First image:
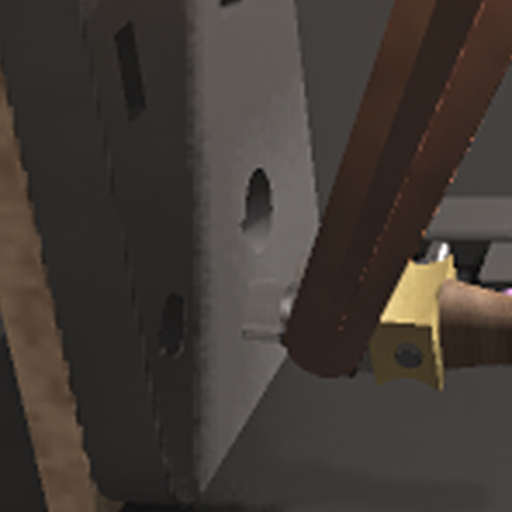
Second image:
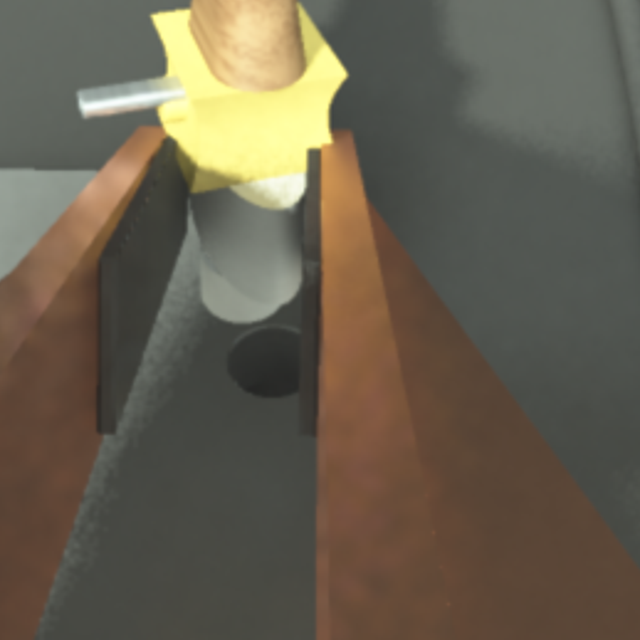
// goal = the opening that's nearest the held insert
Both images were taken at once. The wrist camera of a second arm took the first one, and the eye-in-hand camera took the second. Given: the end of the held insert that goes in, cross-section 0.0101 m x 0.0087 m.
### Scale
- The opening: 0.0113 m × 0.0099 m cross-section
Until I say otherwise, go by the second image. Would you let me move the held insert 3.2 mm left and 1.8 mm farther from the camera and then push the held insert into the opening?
Not yet. That move goes the wrong way. Swing the held insert's back end 3 deg closer to the camera, pivoting on its tip. Turn it 20 deg clockwise, as seen from its back end. Shift the held insert 3.2 mm right and 1.8 mm farther from the camera. Then slide it straight in.
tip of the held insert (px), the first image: [252, 307]
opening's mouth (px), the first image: [174, 325]
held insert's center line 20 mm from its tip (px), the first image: [378, 318]
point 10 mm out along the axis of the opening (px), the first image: [234, 327]
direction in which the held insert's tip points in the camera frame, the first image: [-0.95, -0.13, 0.28]
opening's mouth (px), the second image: [273, 359]
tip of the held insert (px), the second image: [243, 294]
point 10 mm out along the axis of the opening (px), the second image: [273, 295]
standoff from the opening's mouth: 12.2 mm
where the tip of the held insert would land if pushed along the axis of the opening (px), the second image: [244, 373]
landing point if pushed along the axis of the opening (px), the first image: [178, 304]
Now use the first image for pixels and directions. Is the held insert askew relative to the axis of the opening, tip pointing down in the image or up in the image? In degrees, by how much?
3 deg up
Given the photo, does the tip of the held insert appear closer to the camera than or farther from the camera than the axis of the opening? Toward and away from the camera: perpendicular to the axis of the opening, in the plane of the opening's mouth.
farther
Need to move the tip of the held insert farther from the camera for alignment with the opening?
no
